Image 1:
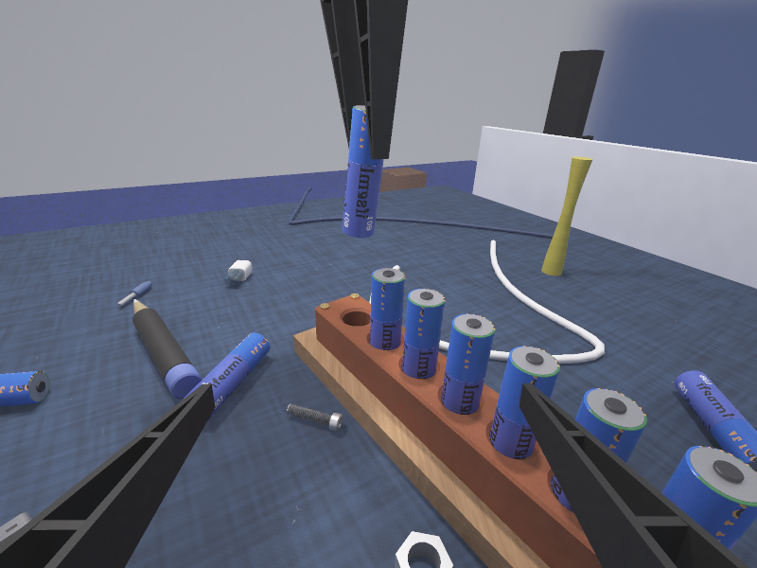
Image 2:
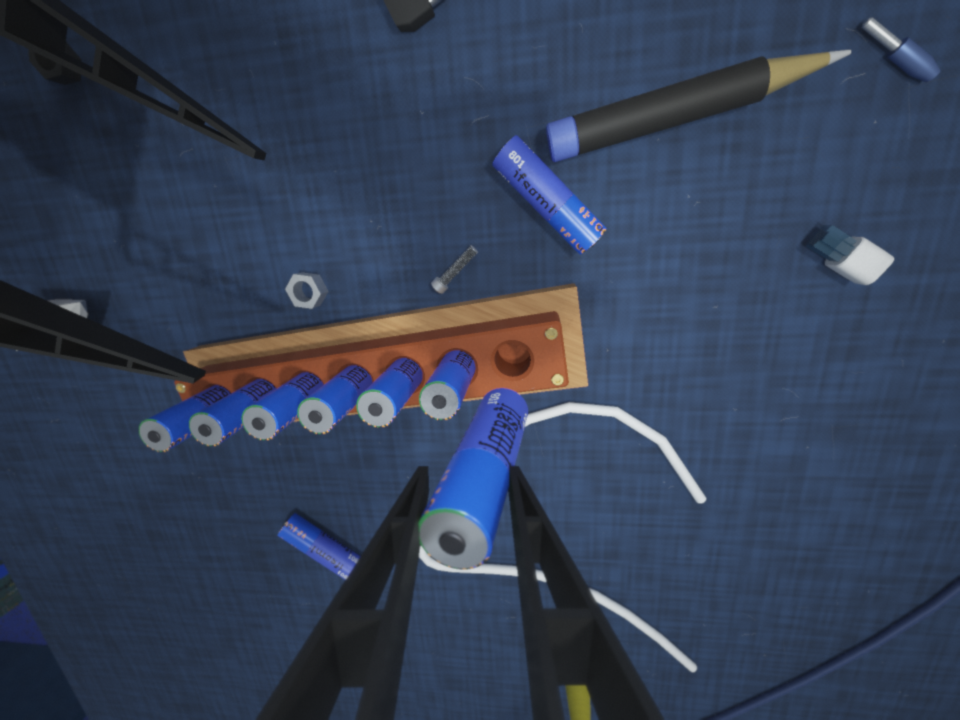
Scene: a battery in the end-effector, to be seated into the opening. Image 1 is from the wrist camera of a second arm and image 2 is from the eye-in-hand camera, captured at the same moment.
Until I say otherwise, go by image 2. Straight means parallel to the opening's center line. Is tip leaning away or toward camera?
toward

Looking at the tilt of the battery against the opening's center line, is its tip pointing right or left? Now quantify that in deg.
5.9 degrees right

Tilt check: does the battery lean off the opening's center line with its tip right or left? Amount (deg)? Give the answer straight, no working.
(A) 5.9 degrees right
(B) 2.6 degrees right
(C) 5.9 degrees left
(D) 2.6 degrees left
A

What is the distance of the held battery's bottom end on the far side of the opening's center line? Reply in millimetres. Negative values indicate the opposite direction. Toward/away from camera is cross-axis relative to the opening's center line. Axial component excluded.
0.1

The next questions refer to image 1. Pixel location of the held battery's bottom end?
(358, 231)

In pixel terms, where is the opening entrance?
(357, 316)

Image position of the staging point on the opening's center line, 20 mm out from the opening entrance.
(357, 289)

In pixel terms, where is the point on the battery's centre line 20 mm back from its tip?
(361, 198)

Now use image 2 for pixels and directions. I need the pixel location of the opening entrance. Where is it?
(512, 360)

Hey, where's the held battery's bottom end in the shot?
(504, 409)

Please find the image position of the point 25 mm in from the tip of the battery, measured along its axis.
(489, 446)

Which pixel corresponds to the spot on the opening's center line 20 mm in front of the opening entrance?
(510, 374)

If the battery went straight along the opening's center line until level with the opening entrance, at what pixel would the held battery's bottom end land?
(512, 361)

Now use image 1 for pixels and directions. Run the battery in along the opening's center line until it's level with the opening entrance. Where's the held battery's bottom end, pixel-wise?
(357, 316)
